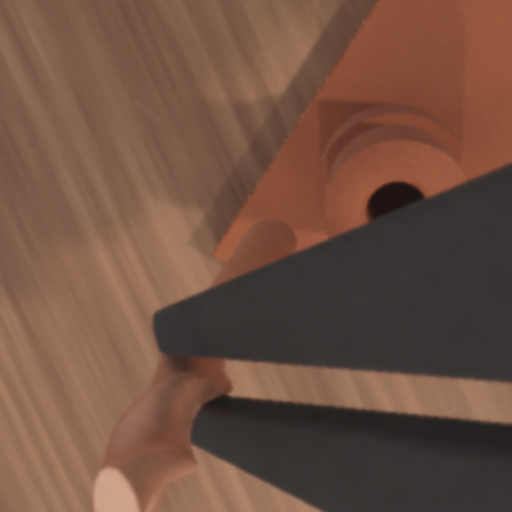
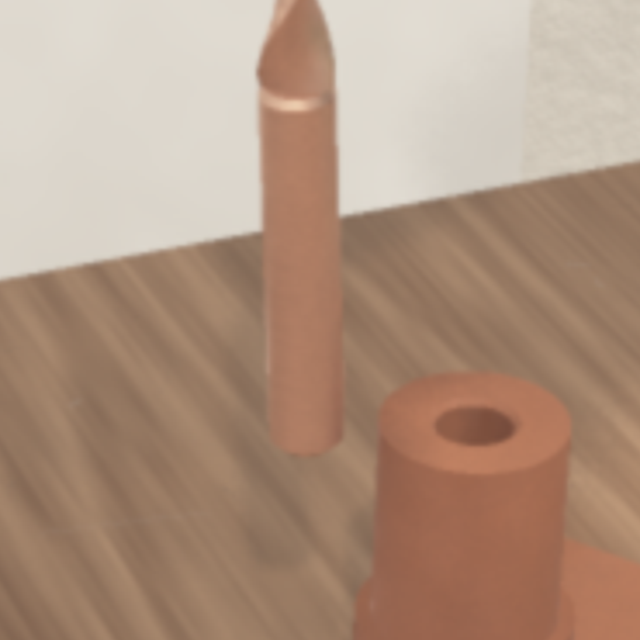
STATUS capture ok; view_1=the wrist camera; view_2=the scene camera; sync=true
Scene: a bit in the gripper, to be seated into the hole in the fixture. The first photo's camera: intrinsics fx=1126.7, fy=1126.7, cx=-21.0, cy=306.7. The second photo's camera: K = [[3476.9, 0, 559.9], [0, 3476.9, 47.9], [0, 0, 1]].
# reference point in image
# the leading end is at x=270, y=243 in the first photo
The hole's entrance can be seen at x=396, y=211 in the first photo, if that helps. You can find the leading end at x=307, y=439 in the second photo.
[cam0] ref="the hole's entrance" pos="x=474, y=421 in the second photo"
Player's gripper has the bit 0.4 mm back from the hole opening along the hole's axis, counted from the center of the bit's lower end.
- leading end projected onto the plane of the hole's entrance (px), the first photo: x=271, y=243
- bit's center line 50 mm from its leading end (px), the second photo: x=295, y=60
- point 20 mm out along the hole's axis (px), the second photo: x=482, y=273
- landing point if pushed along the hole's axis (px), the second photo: x=307, y=441
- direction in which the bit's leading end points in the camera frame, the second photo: [-0.01, 0.89, 0.46]
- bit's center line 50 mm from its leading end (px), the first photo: x=222, y=330
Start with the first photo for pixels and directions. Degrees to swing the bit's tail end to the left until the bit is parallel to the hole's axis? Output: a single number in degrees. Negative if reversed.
-2.7
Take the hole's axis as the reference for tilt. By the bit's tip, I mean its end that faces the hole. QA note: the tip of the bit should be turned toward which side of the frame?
Left
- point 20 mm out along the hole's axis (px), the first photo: x=400, y=233
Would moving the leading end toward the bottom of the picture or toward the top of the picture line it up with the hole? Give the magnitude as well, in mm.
up, 6 mm
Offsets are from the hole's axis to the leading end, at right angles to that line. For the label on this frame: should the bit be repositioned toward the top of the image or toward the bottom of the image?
Top
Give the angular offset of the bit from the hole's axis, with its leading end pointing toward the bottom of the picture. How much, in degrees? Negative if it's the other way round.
-2.2
